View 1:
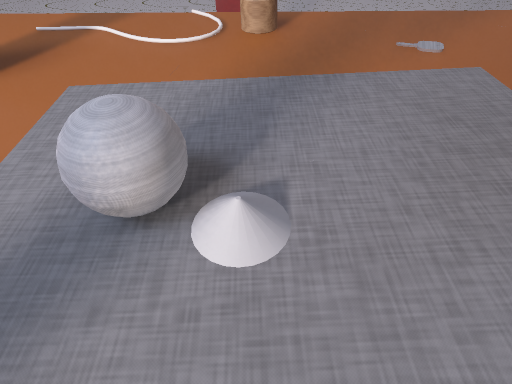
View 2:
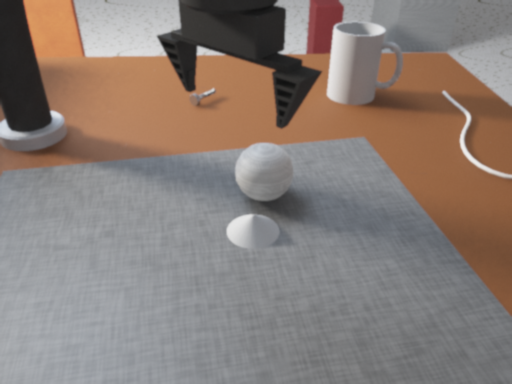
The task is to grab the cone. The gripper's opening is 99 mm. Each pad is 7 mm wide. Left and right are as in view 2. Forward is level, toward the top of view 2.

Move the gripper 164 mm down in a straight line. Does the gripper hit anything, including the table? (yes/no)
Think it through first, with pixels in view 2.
Path of the gripper's tip: [232, 107] to [236, 250]
Height above the table: 151 mm to -12 mm
After 152 mm, a finger hits the table at [205, 220].
Answer: yes
